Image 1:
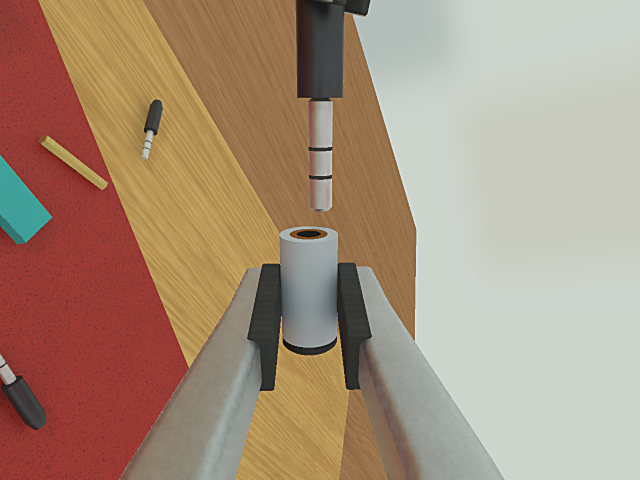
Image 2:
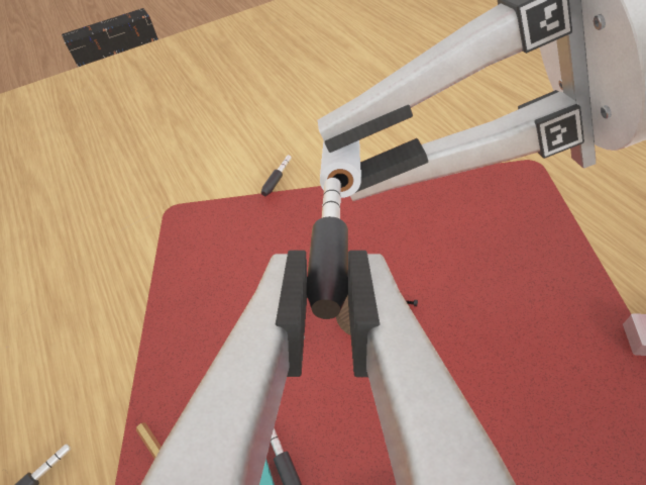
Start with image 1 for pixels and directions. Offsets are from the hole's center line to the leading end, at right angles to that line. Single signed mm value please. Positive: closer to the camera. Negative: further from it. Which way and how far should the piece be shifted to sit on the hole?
1.7
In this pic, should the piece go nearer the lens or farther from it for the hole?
Nearer
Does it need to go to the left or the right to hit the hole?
left
